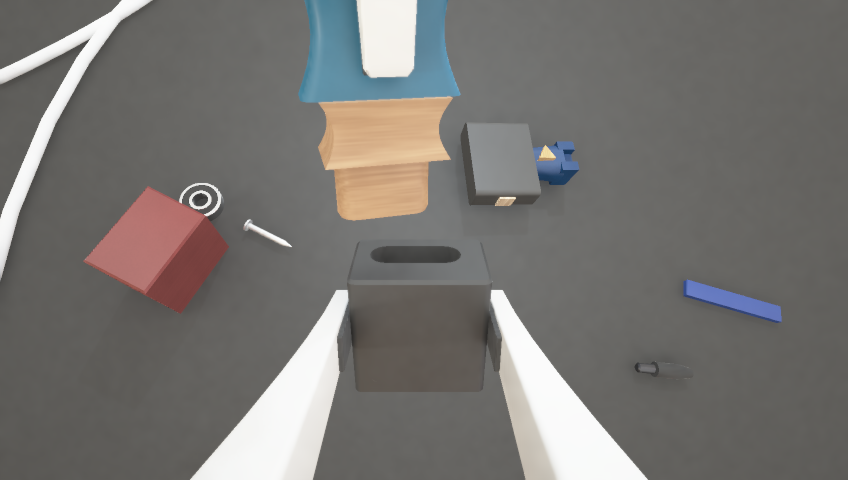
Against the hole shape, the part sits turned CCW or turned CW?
CCW
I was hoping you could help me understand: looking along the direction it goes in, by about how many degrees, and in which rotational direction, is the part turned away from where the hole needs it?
16° counterclockwise
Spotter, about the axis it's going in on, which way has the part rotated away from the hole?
Counterclockwise
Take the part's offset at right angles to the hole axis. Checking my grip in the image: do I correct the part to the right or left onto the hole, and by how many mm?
Right, 9.7 mm
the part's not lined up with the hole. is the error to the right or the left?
to the left
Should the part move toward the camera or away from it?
toward
